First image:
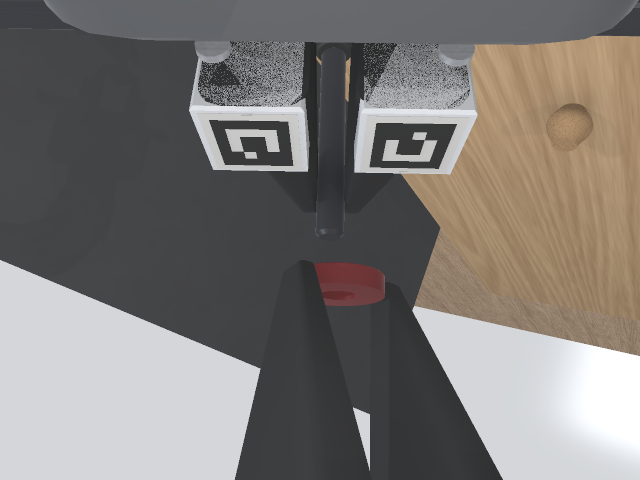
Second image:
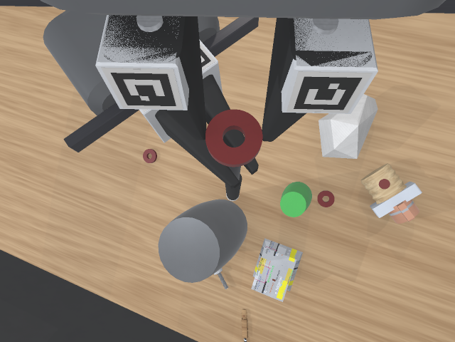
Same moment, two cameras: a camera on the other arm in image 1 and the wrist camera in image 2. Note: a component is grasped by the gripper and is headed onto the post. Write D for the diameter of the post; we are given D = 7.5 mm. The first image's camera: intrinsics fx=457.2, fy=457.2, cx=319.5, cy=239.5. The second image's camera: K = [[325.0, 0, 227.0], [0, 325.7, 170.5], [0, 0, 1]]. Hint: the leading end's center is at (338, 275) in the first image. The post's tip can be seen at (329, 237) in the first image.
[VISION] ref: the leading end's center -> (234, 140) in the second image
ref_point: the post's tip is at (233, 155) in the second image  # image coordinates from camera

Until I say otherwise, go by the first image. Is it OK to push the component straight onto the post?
No. Move the component 2 mm left and 3 mm to the far side. Then push it straight on.
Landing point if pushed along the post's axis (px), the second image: (233, 147)
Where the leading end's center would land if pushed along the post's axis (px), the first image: (339, 233)
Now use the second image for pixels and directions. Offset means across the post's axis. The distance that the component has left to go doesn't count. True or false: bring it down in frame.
True
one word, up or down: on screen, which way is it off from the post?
up
